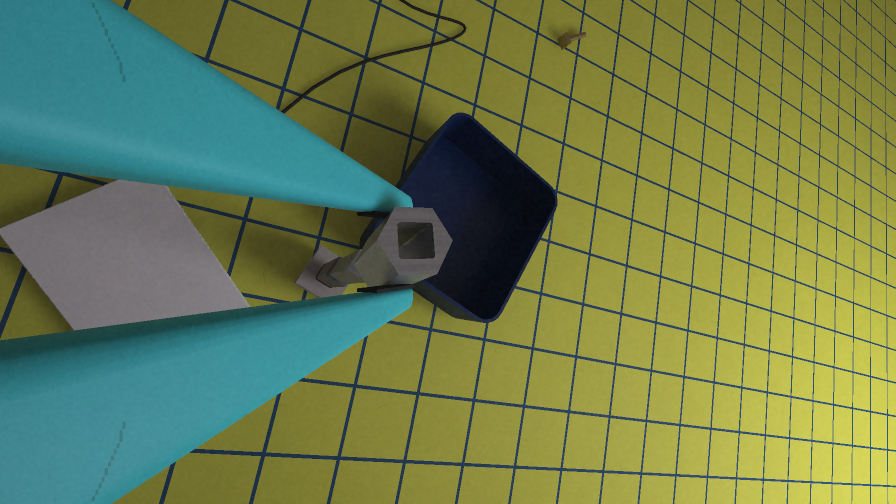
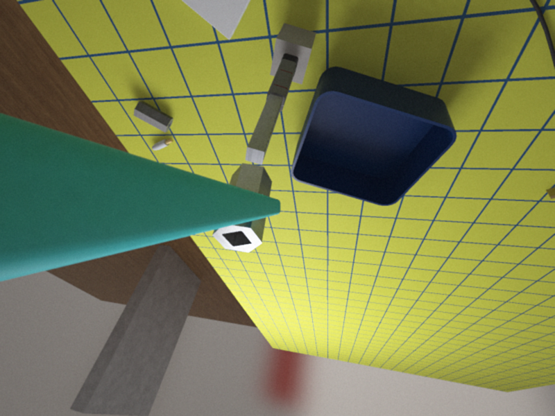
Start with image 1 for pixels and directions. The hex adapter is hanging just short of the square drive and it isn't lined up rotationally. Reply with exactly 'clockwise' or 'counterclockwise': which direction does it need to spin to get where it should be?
clockwise
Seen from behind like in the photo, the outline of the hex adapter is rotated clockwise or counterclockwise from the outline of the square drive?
counterclockwise
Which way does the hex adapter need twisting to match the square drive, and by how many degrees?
Clockwise, 34°
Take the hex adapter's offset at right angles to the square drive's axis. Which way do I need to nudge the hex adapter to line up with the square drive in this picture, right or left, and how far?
Left, 4.3 mm
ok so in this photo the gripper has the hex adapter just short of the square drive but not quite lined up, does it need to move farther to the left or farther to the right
farther to the left
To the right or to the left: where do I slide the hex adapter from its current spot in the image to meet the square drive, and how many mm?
To the left, 4.3 mm
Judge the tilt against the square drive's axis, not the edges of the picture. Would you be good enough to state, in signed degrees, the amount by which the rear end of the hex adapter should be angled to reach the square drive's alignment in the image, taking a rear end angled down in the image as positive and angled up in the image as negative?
+6°
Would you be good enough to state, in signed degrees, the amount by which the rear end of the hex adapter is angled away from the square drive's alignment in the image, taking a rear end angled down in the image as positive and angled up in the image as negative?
-6°
